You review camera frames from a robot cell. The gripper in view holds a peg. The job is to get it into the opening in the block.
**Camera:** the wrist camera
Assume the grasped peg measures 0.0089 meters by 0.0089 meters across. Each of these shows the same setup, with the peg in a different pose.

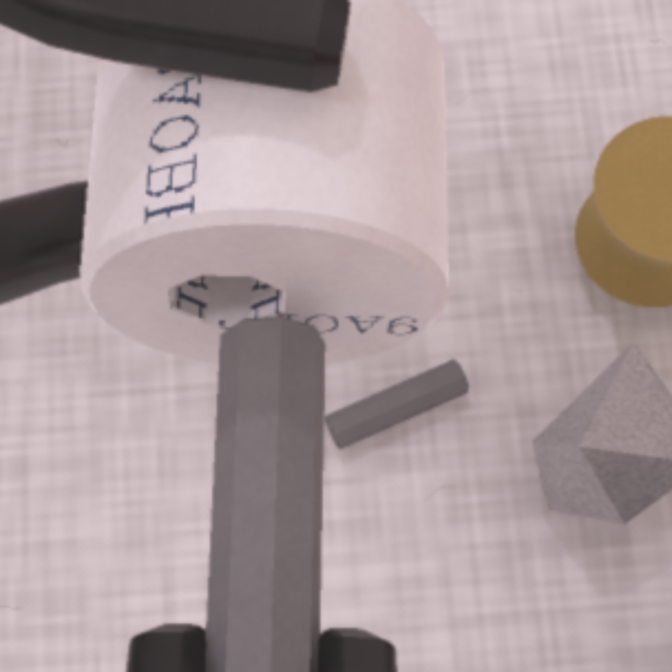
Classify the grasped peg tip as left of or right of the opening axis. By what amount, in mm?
right, 4.2 mm
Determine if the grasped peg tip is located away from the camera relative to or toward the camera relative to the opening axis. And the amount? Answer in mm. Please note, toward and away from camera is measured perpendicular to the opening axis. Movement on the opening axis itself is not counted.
away, 3.1 mm
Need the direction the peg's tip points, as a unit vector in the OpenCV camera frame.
[0.03, -0.93, 0.37]

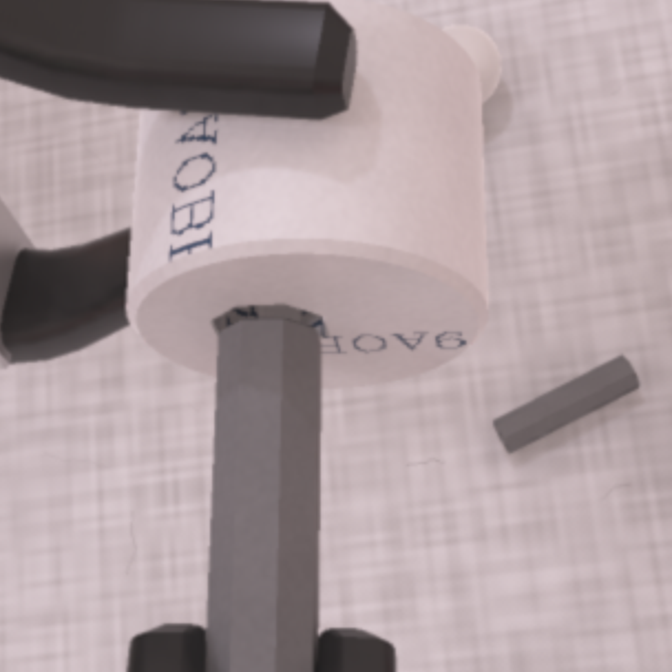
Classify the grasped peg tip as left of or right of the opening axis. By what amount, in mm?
0.0 mm
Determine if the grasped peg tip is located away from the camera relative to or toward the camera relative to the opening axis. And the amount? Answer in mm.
0.0 mm
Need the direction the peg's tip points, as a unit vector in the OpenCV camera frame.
[0.02, -0.93, 0.37]

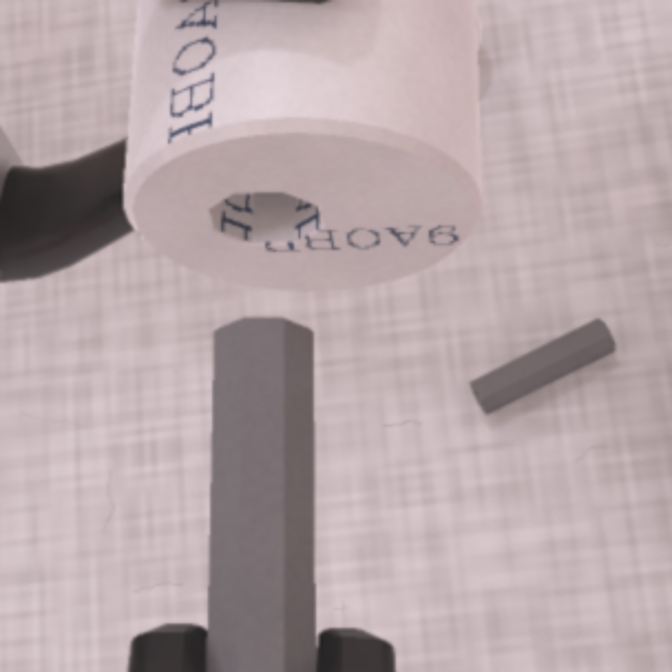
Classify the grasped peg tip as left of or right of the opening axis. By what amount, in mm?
right, 0.2 mm
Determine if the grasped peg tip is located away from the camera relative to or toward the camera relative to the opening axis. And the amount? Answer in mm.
away, 2.5 mm
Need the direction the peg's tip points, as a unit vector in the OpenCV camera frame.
[0.00, -0.93, 0.37]

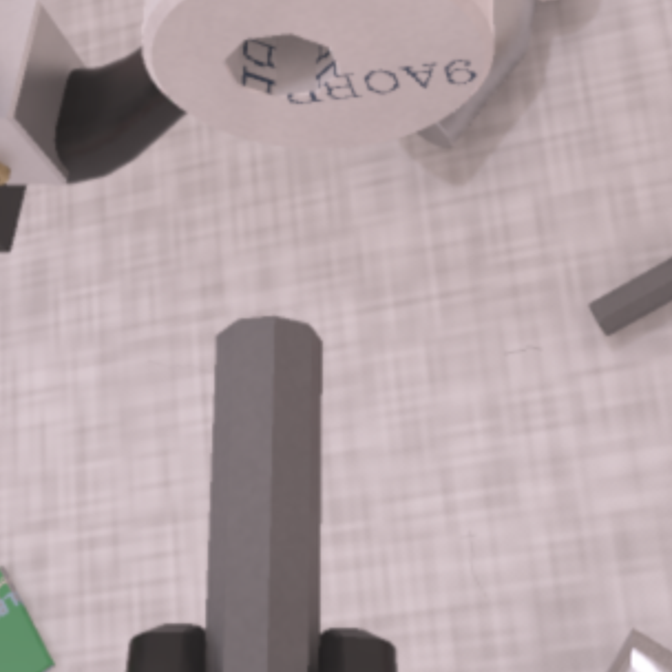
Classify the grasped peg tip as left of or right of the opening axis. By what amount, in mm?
left, 0.5 mm
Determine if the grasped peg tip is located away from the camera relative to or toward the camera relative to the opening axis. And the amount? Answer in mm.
away, 4.7 mm
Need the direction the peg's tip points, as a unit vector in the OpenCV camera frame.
[0.02, -0.93, 0.36]

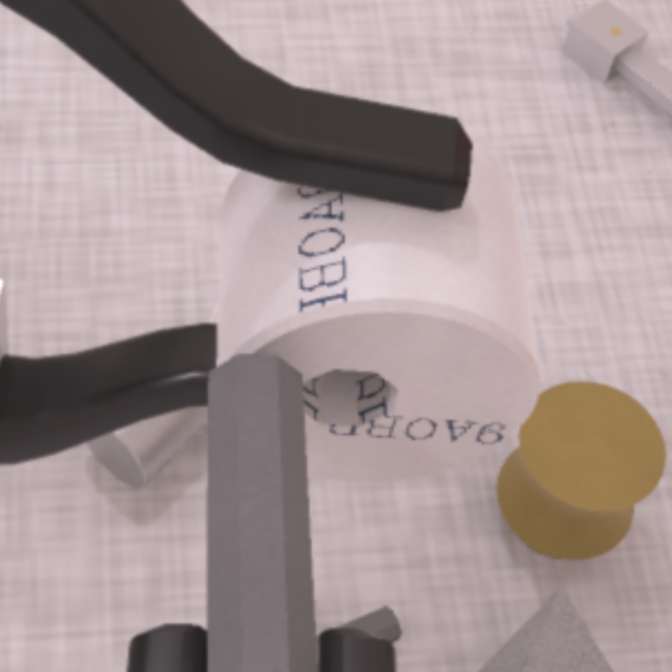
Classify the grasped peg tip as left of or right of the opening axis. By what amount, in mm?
left, 9.0 mm
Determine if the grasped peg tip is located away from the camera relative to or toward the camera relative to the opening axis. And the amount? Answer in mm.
toward, 5.9 mm
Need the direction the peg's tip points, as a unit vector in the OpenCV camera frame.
[-0.04, -0.75, 0.66]

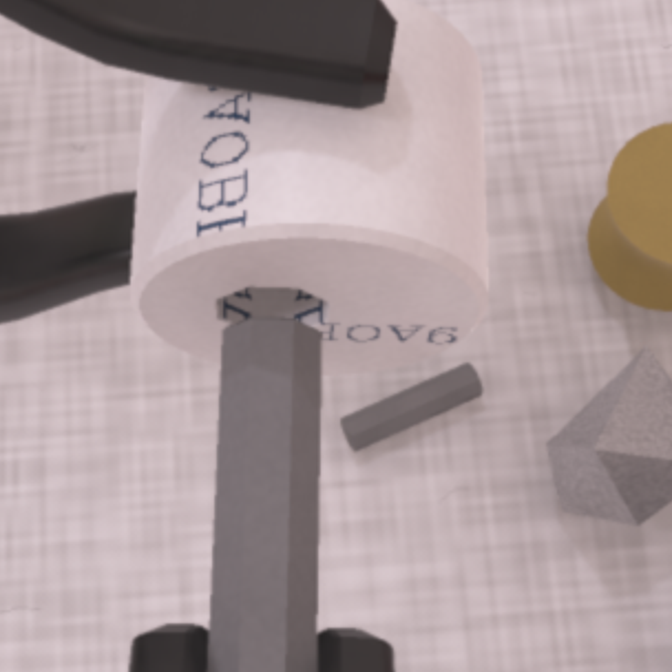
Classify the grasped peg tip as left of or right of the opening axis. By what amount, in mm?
0.0 mm
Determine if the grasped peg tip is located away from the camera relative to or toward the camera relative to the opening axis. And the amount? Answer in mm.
0.0 mm
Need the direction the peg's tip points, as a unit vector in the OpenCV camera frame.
[0.02, -0.93, 0.37]

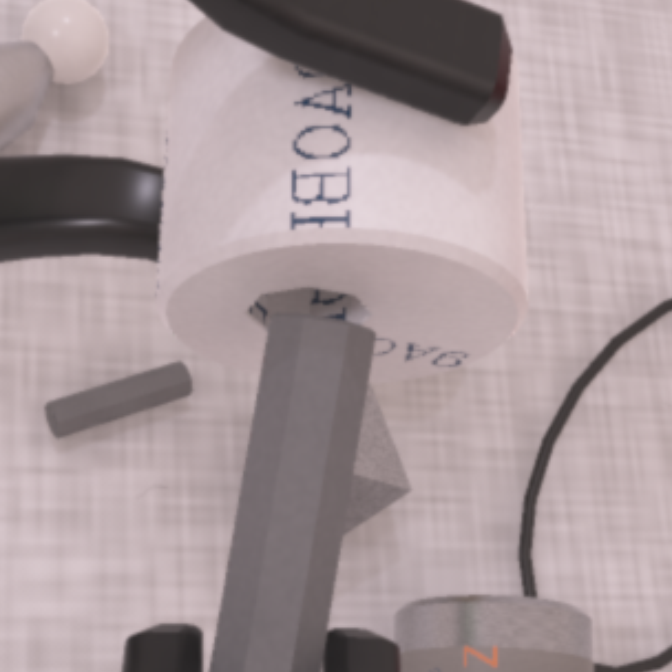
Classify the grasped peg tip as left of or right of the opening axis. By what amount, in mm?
right, 1.3 mm
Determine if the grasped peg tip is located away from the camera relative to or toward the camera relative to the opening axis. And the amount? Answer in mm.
toward, 2.7 mm
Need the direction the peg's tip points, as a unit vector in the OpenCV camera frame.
[0.17, -0.98, 0.09]

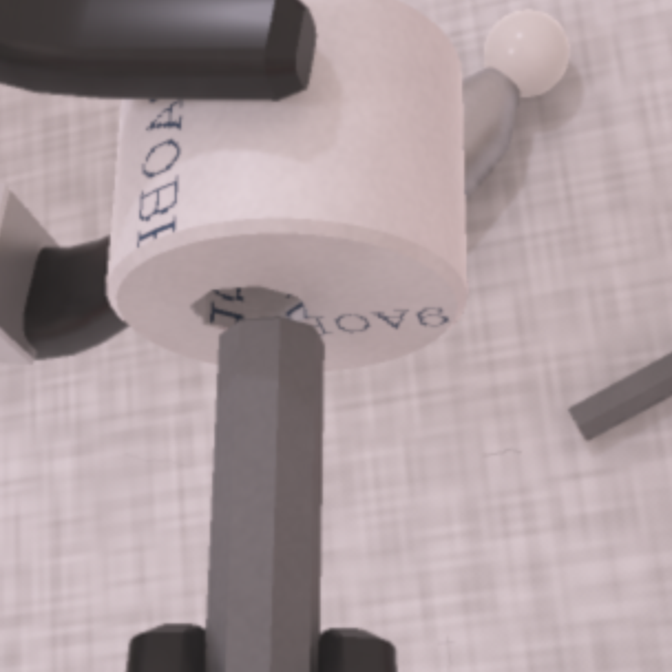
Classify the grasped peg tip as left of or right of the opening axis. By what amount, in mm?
right, 2.0 mm
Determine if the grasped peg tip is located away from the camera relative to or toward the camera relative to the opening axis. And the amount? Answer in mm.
toward, 0.4 mm
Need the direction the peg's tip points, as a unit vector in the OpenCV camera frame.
[0.02, -0.93, 0.37]
